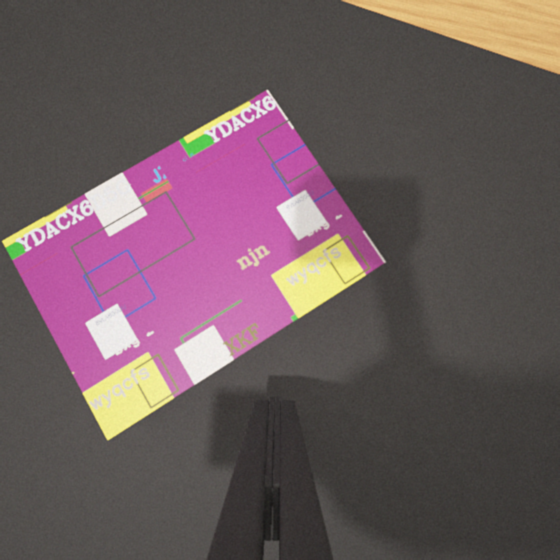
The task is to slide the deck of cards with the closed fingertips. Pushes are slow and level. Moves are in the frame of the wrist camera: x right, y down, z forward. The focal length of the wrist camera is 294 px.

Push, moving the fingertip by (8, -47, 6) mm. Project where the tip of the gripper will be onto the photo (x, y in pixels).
(297, 273)

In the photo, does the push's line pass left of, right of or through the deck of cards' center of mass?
Right of it

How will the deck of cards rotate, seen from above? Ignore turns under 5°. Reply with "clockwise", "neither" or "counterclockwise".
counterclockwise

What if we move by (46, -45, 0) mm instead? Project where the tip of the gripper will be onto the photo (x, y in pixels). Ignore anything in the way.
(417, 277)

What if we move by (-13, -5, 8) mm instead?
(238, 393)
